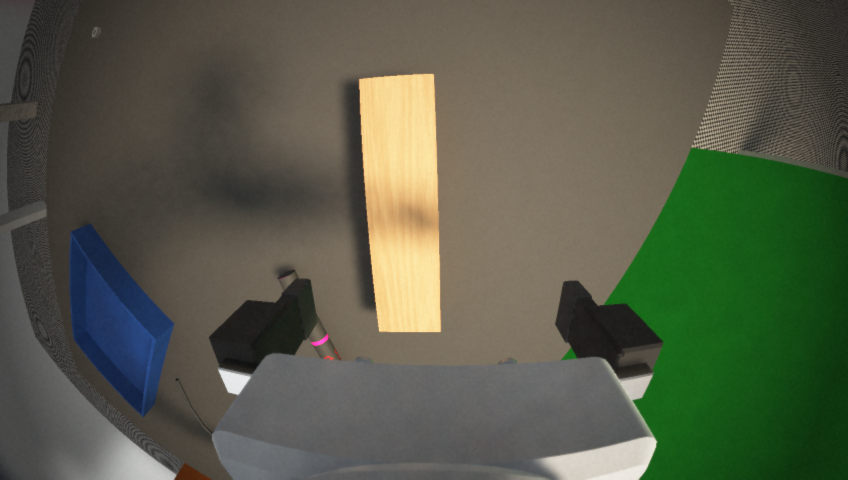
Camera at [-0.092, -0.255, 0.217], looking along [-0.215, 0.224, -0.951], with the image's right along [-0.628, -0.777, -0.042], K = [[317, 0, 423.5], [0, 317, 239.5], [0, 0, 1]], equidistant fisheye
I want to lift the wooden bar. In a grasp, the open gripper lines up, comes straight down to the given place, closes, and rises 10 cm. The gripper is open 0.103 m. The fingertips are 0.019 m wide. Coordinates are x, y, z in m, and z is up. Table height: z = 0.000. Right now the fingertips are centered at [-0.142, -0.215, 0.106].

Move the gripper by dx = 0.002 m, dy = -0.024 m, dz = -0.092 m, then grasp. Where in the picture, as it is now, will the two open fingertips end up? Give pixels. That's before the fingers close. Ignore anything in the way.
[385, 214] and [538, 215]

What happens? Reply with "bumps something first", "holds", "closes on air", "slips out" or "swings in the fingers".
bumps something first
